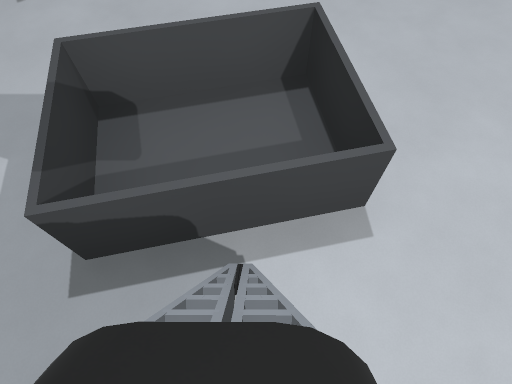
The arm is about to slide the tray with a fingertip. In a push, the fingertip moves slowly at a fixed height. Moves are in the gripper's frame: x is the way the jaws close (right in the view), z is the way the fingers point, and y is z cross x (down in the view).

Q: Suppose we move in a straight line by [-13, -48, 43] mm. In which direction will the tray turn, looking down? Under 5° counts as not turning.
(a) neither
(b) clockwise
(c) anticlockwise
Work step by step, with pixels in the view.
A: The push goes from [240, 268] to [219, 154].
In the view, it goes mostly up.
The center of mass is at [211, 131]. Projected to the push's height, it's at [212, 136].
The push's line passes through the center of mass.
Pushing up, through the center of mass, slides it with almost no turn.
Answer: a

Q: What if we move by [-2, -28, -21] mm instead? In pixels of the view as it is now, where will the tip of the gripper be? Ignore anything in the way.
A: [231, 222]

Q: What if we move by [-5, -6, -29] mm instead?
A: [222, 286]
